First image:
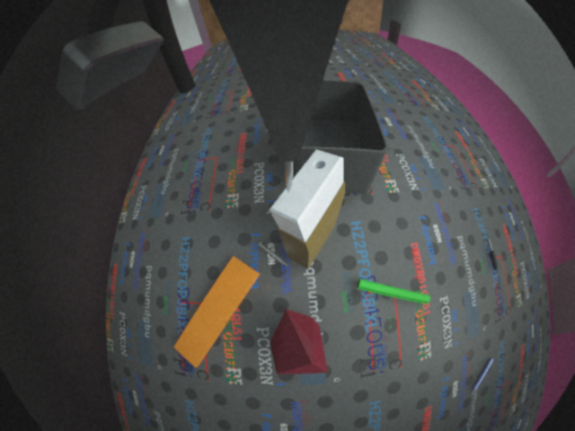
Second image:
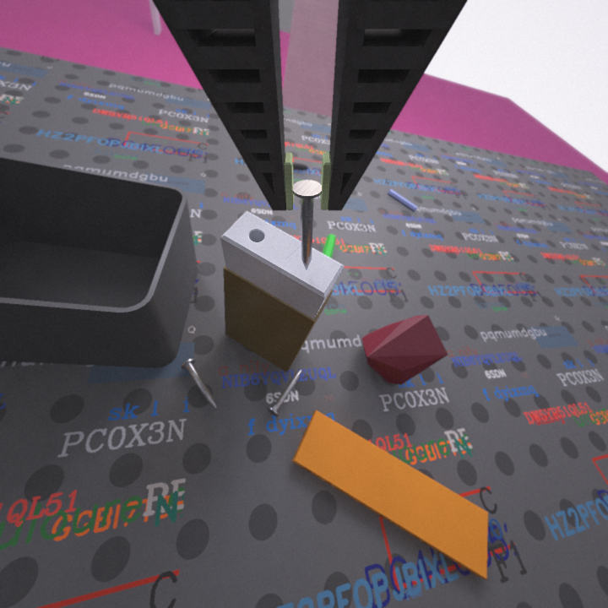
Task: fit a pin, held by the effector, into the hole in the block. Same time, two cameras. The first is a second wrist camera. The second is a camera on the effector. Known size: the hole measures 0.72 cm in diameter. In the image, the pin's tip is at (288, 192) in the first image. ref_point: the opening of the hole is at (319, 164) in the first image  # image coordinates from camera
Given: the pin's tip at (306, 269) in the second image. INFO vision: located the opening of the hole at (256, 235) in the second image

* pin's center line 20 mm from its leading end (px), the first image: (288, 164)
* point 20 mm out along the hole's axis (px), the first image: (315, 140)
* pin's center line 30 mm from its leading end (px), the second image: (307, 208)
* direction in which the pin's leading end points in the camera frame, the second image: [0.00, 0.60, 0.80]
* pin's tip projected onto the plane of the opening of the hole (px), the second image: (305, 272)
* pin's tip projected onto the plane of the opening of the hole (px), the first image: (289, 194)

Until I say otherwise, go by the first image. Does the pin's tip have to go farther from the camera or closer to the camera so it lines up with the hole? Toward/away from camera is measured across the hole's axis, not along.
farther

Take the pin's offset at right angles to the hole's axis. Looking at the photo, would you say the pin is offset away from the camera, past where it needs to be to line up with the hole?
No

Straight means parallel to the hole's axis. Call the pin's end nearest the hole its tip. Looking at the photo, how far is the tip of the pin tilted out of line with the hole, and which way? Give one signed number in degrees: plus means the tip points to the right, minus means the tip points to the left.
-13°

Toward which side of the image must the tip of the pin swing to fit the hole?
Right

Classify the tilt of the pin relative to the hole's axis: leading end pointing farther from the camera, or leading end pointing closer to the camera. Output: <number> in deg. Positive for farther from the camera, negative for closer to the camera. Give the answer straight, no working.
-7
